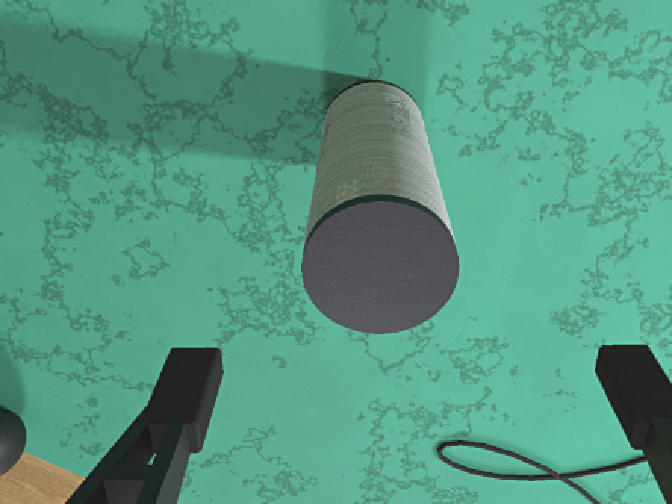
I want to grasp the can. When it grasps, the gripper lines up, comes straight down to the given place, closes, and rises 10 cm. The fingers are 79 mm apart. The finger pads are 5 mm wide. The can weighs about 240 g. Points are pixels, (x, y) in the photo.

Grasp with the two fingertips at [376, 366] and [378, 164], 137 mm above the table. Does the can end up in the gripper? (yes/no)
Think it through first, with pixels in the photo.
Way in: clear.
Between the pads: nothing. They close 3 mm short of it.
Answer: no
